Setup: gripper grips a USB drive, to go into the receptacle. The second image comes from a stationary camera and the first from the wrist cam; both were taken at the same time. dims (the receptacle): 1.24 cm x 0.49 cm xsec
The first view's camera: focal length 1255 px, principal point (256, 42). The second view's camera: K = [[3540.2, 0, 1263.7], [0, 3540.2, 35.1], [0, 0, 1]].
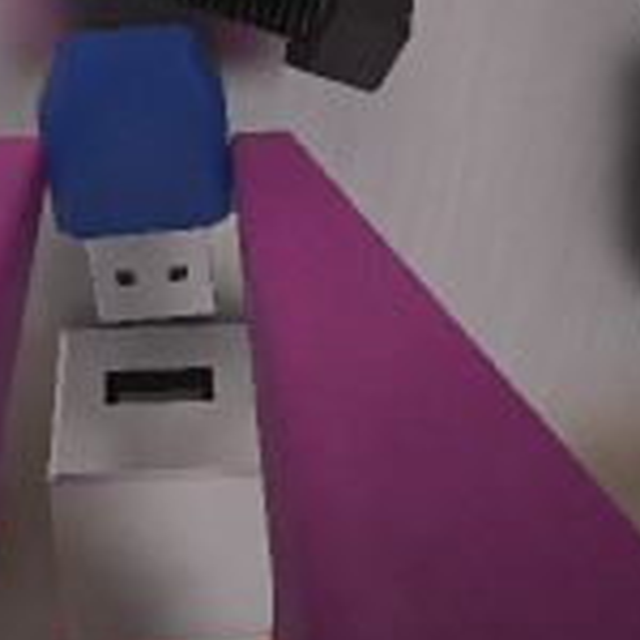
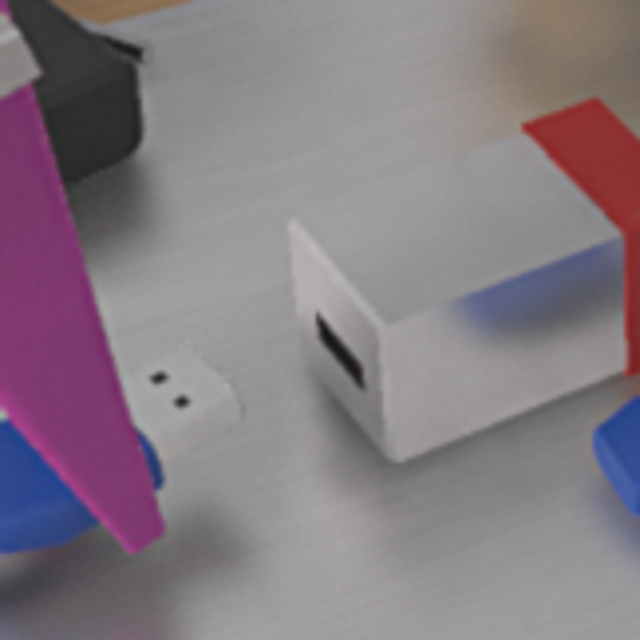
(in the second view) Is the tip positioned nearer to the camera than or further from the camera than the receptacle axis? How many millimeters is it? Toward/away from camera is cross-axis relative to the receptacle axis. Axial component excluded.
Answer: 1.8 mm nearer
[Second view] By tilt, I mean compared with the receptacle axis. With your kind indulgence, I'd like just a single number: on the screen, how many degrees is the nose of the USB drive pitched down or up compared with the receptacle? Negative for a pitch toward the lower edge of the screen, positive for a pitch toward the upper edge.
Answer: +8.0°
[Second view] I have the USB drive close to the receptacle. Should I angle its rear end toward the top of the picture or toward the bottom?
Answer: Top
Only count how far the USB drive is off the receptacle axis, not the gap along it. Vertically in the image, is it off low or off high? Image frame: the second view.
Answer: High
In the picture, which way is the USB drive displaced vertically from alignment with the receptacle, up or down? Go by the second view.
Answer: Up
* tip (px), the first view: (157, 305)
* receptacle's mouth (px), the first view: (159, 385)
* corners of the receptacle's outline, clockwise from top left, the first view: (105, 370), (213, 366), (214, 400), (103, 404)
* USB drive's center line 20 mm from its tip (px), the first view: (136, 144)
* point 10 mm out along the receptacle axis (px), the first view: (157, 323)
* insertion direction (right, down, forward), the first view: [-0.02, 0.83, 0.56]
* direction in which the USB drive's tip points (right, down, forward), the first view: [0.07, 0.88, 0.46]
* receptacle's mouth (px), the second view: (340, 351)
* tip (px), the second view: (216, 380)
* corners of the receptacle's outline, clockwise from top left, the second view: (315, 308), (363, 364), (365, 395), (318, 339)
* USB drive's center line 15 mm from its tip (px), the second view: (103, 442)
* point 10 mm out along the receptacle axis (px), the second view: (263, 381)
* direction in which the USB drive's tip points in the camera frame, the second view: [0.73, -0.44, 0.53]
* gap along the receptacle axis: 15.7 mm
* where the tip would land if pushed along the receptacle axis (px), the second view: (338, 333)
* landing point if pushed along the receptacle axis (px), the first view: (161, 405)
